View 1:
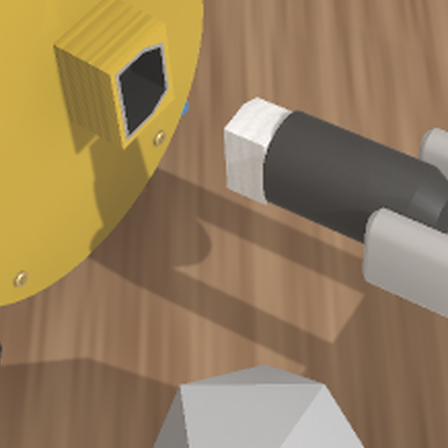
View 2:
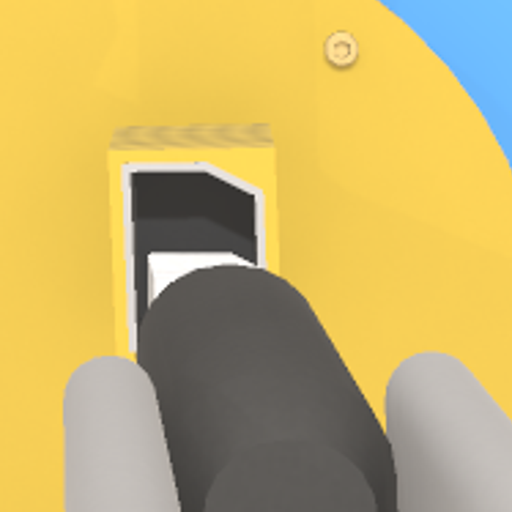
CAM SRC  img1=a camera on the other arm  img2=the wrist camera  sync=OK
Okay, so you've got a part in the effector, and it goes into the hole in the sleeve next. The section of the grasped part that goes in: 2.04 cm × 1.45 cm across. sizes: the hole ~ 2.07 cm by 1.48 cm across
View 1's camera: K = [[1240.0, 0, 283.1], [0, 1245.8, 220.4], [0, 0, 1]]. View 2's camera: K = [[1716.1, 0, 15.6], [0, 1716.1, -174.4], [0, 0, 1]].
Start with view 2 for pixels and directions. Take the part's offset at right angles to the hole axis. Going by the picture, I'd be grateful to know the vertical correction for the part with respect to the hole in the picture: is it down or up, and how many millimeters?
Up, 3 mm
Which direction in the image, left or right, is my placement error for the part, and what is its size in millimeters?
Right, 2 mm
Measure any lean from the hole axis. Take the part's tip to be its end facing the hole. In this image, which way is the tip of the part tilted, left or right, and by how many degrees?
Left, 5 degrees
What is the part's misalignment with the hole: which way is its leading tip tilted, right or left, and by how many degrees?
Left, 5 degrees
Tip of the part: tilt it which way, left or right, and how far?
5° to the right
